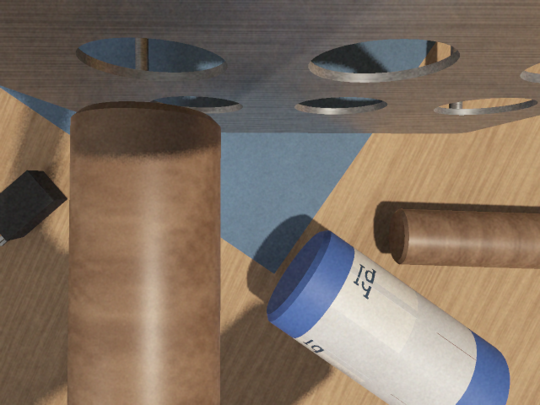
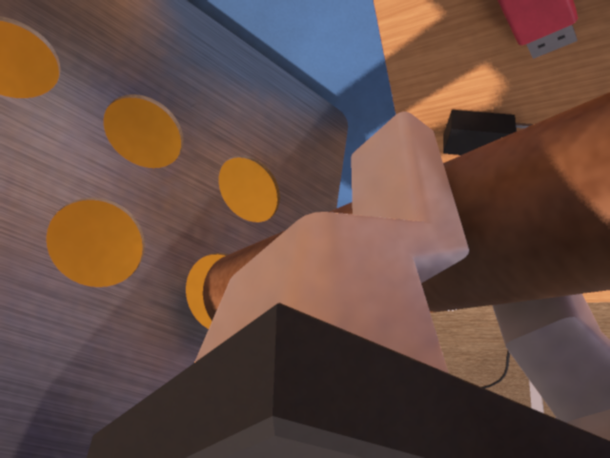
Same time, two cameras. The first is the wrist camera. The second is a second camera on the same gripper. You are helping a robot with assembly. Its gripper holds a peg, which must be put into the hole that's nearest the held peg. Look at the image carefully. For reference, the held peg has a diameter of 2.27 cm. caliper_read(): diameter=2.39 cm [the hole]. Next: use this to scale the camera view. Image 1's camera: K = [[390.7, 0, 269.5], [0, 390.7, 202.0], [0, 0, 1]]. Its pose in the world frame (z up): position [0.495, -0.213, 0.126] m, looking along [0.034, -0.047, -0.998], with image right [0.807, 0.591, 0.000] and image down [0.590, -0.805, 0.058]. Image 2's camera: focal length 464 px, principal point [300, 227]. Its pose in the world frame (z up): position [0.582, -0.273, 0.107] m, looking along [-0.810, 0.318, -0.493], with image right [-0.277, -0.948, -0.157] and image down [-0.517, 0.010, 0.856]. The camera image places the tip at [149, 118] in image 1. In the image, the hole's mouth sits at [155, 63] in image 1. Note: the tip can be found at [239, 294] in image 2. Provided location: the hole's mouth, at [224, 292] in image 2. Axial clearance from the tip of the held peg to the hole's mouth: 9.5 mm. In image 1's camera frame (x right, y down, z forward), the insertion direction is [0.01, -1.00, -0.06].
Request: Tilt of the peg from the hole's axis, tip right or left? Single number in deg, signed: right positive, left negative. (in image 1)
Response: 1
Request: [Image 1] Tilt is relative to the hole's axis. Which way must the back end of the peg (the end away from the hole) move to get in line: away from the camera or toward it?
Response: Away from the camera
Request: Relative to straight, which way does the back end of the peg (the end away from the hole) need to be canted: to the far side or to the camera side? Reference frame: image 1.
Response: Far side
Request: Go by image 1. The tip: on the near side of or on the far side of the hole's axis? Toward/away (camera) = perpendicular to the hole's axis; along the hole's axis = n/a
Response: near side
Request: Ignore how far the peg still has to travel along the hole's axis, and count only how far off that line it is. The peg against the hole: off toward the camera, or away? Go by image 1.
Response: toward the camera
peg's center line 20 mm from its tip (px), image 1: [148, 244]
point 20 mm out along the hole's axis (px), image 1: [157, 184]
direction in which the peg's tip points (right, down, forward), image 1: [0.00, -1.00, 0.02]
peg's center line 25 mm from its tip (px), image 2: [290, 280]
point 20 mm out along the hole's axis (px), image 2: [261, 276]
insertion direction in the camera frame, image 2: [-0.60, 0.31, 0.73]
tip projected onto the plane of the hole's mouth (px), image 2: [222, 301]
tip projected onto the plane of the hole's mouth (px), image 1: [148, 58]
